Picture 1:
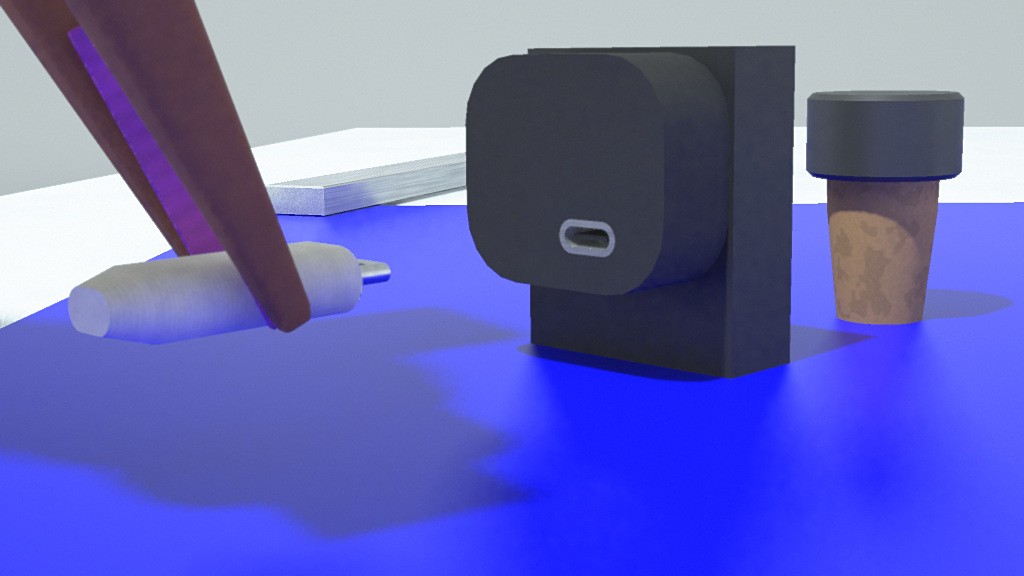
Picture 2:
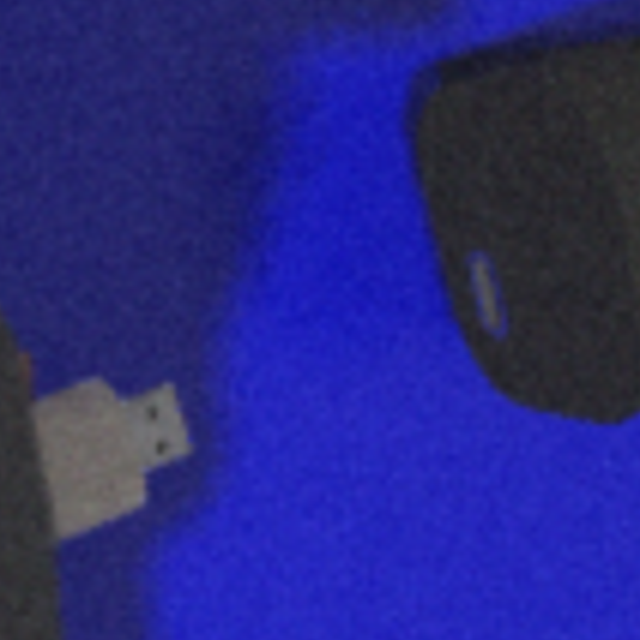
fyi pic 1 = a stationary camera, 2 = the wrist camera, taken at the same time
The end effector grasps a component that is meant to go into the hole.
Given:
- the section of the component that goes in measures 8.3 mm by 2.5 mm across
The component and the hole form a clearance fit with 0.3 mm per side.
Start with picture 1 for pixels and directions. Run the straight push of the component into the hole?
Yes. It's lined up and straight, so guide it straight in.

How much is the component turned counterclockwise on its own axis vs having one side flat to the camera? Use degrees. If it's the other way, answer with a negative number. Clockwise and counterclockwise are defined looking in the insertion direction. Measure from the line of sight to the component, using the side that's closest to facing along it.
-10.8
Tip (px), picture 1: (370, 269)
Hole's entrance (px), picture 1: (586, 237)
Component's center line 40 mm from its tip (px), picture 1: (91, 310)
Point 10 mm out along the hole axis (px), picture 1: (540, 244)
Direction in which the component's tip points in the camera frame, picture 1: [0.70, -0.12, 0.70]
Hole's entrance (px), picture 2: (488, 294)
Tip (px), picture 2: (179, 417)
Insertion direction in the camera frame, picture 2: [0.85, -0.34, 0.39]
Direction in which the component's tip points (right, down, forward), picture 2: [0.85, -0.34, 0.39]
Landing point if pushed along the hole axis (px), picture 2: (488, 294)
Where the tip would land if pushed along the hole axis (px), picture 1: (587, 238)
